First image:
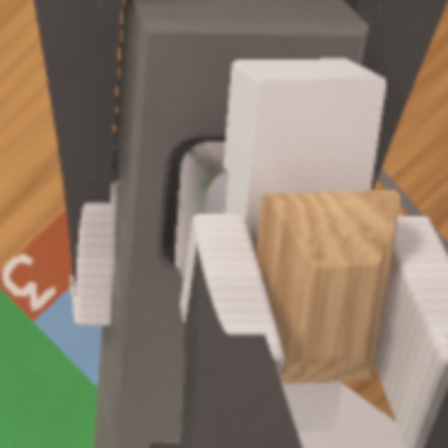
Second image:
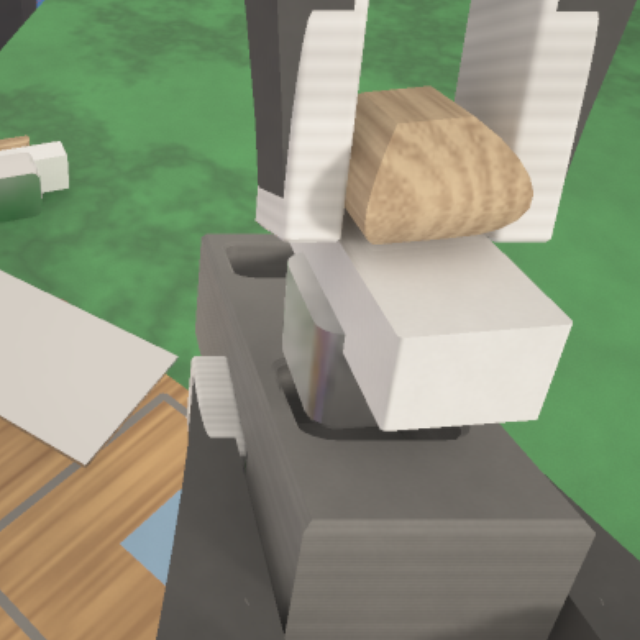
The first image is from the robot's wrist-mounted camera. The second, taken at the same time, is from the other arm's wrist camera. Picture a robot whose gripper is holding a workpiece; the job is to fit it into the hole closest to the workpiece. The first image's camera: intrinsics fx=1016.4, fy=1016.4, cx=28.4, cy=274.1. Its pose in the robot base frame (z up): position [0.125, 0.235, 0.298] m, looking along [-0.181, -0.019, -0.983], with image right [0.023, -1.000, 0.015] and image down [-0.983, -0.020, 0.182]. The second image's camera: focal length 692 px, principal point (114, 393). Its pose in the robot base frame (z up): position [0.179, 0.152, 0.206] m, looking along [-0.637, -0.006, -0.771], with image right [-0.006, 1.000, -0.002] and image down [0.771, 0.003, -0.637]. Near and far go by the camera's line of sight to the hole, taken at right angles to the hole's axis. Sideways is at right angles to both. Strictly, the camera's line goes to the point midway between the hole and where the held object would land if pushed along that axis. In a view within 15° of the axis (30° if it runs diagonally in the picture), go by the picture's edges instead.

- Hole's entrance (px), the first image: (237, 208)
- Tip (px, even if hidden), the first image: (246, 208)
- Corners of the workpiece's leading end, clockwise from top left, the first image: (184, 144), (320, 141), (304, 268), (176, 272)
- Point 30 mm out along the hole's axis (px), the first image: (273, 295)
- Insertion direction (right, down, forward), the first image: [-0.01, -0.51, 0.86]
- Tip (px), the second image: (369, 377)
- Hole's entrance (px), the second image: (363, 393)
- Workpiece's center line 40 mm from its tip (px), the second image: (410, 128)
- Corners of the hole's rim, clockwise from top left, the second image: (272, 358), (411, 358), (473, 436), (305, 436)
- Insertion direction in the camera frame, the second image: [0.00, 0.86, 0.51]
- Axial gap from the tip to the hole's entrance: 4.3 mm
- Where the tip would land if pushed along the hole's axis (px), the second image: (364, 400)
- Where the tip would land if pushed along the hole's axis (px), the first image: (242, 197)

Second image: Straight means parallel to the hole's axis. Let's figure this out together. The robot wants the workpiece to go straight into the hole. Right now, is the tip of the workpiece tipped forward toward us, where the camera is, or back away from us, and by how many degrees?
Back away from us, 9 degrees.

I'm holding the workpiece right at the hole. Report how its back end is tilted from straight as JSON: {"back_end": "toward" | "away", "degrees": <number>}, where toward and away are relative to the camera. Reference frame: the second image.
{"back_end": "toward", "degrees": 9}

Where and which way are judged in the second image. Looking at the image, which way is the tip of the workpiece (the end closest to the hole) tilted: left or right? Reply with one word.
right

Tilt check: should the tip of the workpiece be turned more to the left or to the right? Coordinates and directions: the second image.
left

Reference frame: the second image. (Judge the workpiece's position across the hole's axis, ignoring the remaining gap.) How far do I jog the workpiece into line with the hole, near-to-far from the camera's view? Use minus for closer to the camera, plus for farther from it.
+2.2 mm

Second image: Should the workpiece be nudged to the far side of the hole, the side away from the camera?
Yes

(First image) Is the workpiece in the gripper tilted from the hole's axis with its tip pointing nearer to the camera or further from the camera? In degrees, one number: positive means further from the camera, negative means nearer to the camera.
4

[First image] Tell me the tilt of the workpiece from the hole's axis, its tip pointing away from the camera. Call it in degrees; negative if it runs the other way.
4

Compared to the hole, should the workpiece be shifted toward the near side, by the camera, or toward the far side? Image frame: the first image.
Toward the far side, 1.7 mm.

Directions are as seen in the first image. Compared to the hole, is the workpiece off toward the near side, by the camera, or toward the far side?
Toward the near side, 1.7 mm.
